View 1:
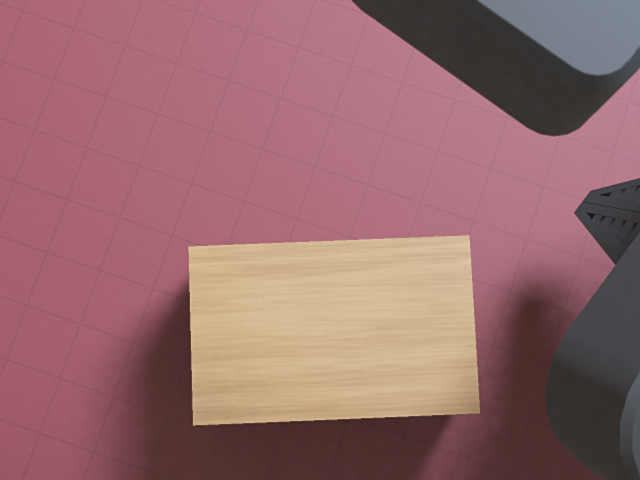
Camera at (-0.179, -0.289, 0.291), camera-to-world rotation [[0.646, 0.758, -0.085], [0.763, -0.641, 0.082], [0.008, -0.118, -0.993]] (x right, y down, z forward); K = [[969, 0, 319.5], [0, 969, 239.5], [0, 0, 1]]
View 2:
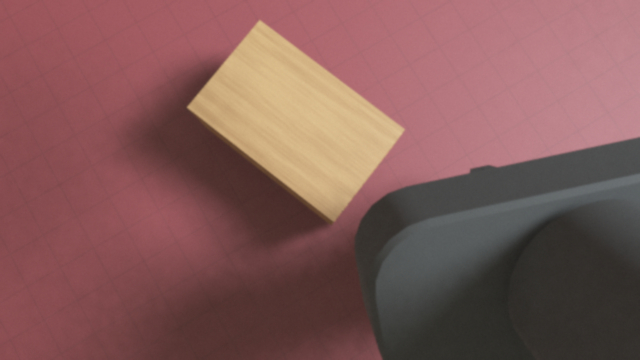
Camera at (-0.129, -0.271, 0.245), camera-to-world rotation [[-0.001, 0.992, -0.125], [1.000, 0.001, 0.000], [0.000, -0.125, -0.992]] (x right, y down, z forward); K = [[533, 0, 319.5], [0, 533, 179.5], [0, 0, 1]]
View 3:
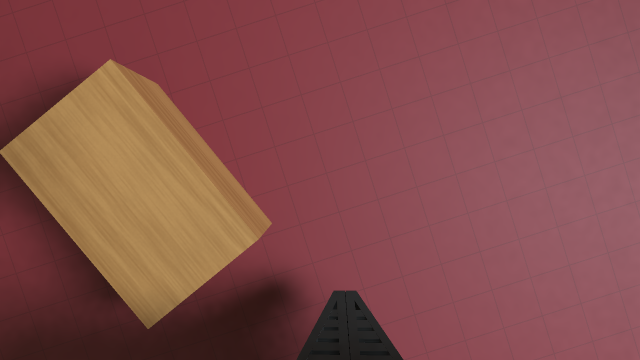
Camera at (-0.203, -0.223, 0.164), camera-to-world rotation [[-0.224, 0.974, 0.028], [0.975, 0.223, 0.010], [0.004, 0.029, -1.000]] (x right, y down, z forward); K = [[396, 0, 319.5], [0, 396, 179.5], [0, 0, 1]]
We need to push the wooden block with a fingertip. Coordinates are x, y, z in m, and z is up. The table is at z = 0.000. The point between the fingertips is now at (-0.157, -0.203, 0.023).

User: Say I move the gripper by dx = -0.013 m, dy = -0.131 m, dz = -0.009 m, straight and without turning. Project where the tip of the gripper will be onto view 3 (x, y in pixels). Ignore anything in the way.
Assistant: (13, 187)

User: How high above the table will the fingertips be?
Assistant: 0.014 m

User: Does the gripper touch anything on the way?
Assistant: Yes.
